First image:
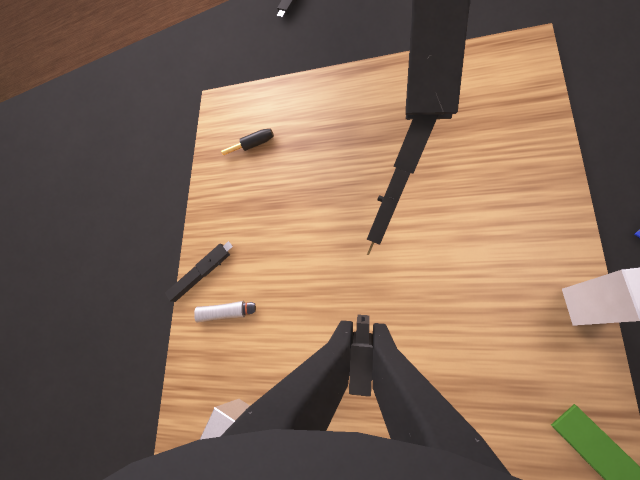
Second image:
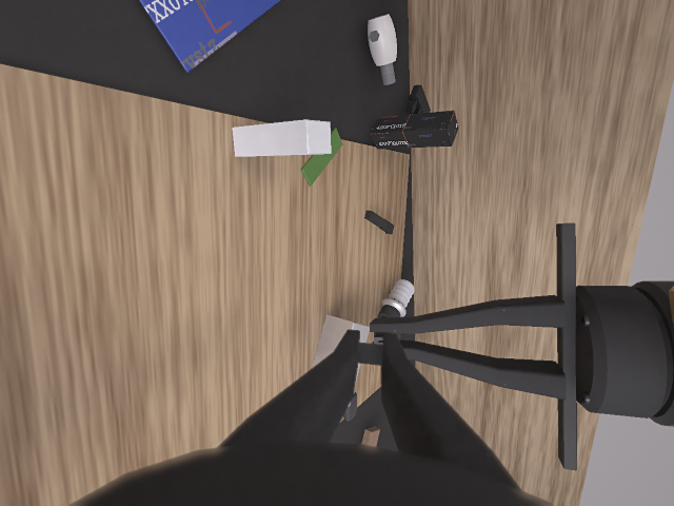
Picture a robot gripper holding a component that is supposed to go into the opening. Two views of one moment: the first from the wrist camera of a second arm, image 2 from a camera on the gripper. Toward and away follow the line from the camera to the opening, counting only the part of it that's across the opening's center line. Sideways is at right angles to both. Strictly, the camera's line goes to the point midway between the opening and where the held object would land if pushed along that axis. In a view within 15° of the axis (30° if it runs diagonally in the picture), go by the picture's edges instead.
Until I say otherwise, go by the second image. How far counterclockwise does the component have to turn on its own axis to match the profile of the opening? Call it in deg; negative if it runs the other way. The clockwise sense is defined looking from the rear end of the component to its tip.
4
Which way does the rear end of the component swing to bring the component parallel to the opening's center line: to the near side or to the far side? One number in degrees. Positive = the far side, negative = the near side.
22
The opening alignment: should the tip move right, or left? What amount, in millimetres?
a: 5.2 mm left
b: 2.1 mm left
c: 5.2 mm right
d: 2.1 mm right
d
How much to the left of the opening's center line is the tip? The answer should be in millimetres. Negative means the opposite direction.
2.1
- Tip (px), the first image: [368, 253]
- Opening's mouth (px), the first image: [363, 318]
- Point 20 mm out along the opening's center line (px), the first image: [365, 261]
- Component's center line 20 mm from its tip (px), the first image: [391, 199]
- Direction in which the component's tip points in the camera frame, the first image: [-0.33, 0.90, 0.30]
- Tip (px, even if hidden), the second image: [370, 353]
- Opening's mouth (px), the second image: [383, 341]
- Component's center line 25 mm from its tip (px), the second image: [370, 353]
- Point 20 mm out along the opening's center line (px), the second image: [376, 353]
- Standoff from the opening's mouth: 22.5 mm
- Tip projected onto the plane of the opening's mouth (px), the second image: [379, 339]
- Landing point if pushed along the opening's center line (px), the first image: [365, 317]
